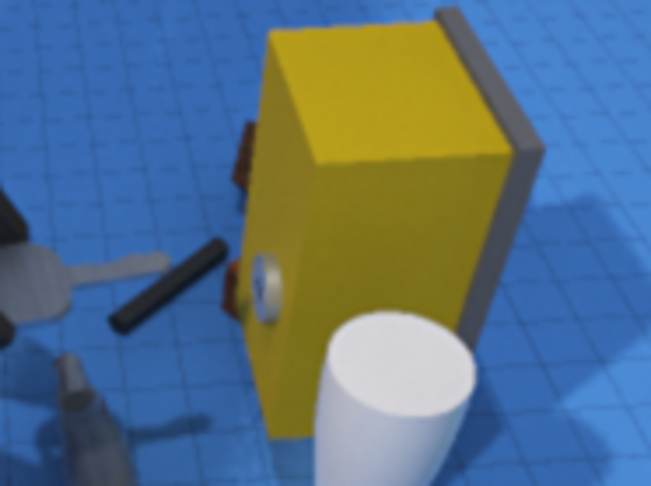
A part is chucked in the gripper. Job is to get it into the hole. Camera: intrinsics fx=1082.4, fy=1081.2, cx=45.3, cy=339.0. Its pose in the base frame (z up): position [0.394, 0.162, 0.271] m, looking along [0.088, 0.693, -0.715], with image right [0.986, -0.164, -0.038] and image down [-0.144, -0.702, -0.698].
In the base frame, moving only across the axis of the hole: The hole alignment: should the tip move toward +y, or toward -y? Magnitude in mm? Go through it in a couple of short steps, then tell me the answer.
Move toward the bottom of the picture ≈ 8.3 mm, along [-0.08, -0.67, -0.73]
Move away from the viewer ≈ 6.6 mm, along [0.09, 0.73, -0.68]
y: 8.3 × -0.67 + 6.6 × 0.73 = -0.7 mm
So: 0.7 mm -y
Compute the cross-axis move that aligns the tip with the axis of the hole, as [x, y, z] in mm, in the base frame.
[-0.1, -0.8, -10.6]
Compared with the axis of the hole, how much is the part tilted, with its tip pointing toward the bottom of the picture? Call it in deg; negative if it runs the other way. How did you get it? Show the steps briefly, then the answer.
Tip at (170, 260)
30 mm back along its center line: (53, 280)
If it were straight, that would be at (50, 267)
The difference has a component of 13.4 px toward the bottom of the picture
At about 4.04 px/mm, that's 13.4 / 4.04 = 3.3 mm
Its tail end leans asin(3.3 / 30) = 6° that way, so its tip points toward the top of the picture
So: -6
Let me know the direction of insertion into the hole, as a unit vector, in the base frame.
[0.99, -0.12, 0.00]
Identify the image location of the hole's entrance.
(259, 288)
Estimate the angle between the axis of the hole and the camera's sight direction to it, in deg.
78
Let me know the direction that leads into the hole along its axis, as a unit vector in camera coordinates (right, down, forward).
[1.00, -0.06, 0.00]
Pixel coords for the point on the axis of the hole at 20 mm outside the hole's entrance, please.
(181, 292)
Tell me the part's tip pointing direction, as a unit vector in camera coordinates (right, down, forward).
[0.97, -0.17, 0.14]
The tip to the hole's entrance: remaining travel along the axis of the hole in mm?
23.3 mm
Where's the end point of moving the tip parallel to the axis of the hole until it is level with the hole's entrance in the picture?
(263, 255)
